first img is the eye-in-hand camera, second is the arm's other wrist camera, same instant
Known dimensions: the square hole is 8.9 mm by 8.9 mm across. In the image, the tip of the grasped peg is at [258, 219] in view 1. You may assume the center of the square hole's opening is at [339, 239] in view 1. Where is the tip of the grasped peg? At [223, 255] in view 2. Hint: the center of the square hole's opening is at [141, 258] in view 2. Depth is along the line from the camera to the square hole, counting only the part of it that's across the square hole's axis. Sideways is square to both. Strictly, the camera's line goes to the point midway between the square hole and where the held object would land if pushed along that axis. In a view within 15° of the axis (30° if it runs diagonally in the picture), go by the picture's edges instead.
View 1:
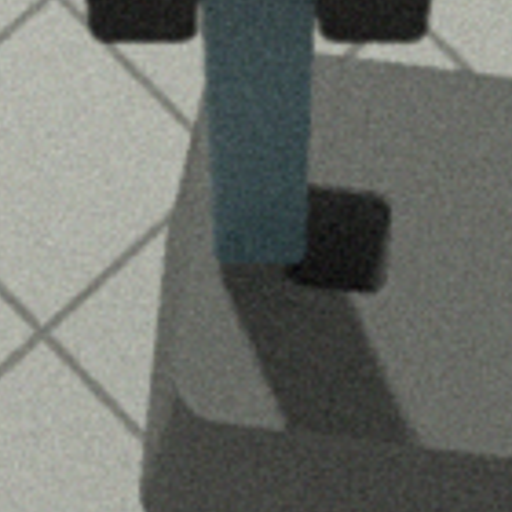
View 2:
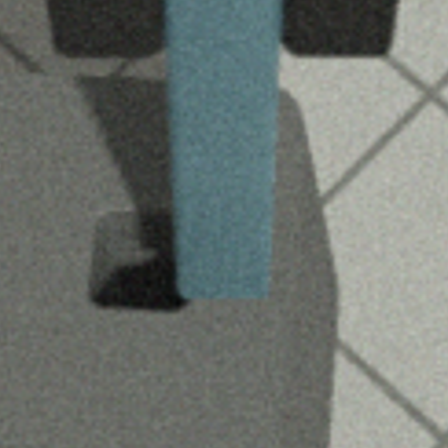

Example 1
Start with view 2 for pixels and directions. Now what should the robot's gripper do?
Swing the grasped peg's tail end 6° left and 3° farther from the camera, pivoting on its bottom. Twist it 5° clockwise, as seen from its tail end. Shift the grasped peg 6.6 mm left and 3.1 mm farther from the camera. Then guide it straight in.
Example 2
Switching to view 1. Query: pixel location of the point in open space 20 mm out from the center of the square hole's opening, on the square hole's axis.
[373, 162]
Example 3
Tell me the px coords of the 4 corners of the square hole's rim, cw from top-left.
[292, 184], [393, 197], [387, 295], [284, 283]
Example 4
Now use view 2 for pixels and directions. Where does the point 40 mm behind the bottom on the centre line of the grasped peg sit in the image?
[222, 72]
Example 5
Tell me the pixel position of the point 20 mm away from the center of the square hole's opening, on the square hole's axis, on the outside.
[107, 172]
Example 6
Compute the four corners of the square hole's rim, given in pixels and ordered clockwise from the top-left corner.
[96, 208], [197, 212], [188, 310], [85, 304]
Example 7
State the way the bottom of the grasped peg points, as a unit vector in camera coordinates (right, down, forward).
[0.03, 0.44, 0.90]
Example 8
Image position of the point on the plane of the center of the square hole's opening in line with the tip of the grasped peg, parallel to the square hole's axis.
[225, 264]
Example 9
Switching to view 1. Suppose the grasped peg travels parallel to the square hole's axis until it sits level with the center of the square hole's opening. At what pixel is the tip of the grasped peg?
[255, 228]
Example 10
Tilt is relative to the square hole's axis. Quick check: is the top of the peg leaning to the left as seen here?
Yes.
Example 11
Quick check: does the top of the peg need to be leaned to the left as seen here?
No.
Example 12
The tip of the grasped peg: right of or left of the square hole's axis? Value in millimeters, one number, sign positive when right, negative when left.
-7.1
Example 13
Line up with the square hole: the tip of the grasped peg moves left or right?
Right
